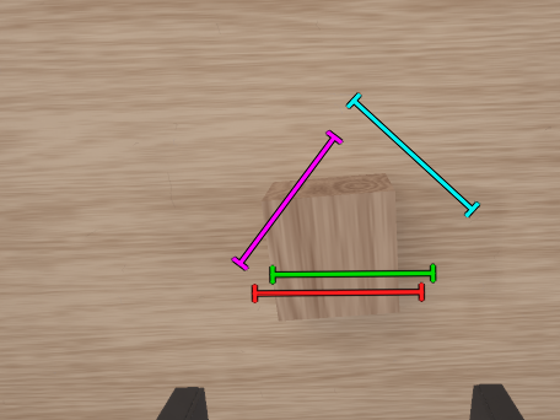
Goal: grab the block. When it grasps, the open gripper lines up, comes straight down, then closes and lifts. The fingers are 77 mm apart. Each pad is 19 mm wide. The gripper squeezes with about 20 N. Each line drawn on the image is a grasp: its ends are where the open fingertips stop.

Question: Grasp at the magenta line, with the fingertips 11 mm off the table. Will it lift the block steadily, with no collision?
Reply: No.
